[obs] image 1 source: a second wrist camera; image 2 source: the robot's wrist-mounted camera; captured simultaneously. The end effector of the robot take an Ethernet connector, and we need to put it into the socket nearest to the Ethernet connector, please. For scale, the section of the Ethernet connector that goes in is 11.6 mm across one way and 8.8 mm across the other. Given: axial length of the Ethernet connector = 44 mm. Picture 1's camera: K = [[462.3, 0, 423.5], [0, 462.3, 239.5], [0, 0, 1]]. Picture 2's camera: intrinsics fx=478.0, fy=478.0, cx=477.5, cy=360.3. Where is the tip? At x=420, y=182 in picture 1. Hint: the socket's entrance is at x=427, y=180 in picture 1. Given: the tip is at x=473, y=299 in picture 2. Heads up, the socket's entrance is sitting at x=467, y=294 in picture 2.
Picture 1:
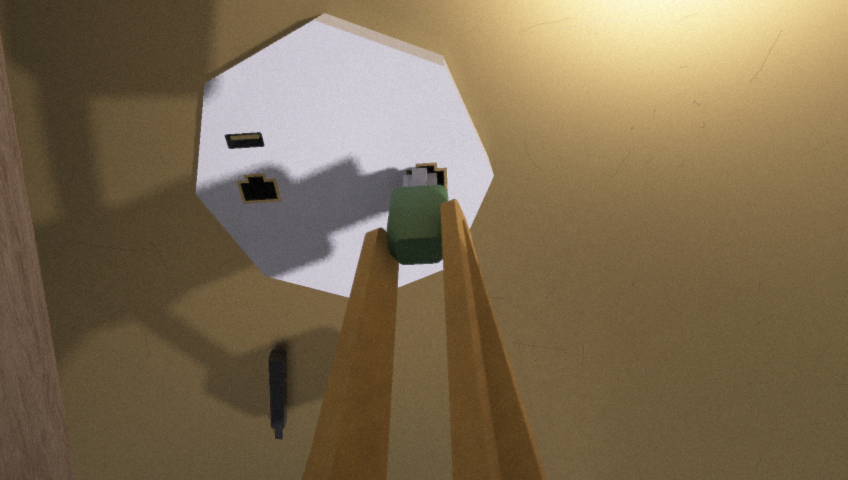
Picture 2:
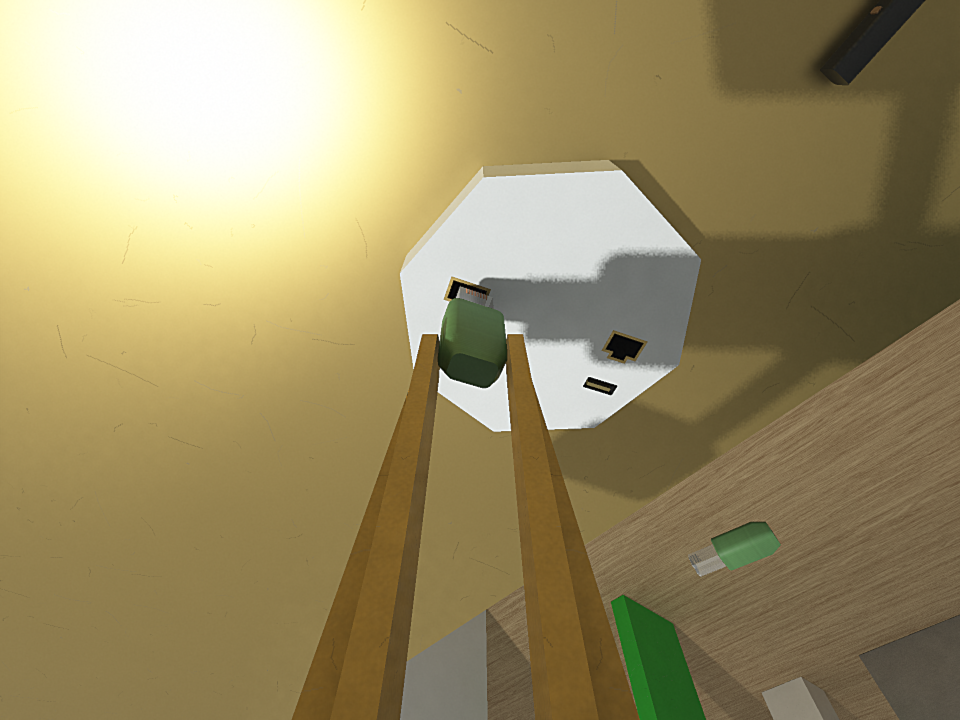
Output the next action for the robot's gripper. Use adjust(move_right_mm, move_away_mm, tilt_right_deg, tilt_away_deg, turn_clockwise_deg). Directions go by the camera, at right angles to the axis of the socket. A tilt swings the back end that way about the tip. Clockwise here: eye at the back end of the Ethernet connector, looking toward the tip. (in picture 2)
adjust(-2.2, -1.1, 0, 0, 0)
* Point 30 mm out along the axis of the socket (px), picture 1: x=427, y=223
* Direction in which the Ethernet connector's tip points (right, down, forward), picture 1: [0.00, -0.53, 0.84]
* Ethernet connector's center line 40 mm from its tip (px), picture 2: x=472, y=363
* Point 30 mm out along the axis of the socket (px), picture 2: x=465, y=337
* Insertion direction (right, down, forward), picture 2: [0.00, -0.53, 0.85]
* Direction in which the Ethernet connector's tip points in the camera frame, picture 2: [0.00, -0.54, 0.84]
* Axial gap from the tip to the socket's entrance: 2 mm
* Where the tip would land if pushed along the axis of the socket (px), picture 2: x=473, y=297
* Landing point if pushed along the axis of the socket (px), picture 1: x=420, y=180

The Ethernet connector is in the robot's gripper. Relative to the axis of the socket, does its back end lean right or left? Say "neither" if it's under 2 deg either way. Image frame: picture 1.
neither
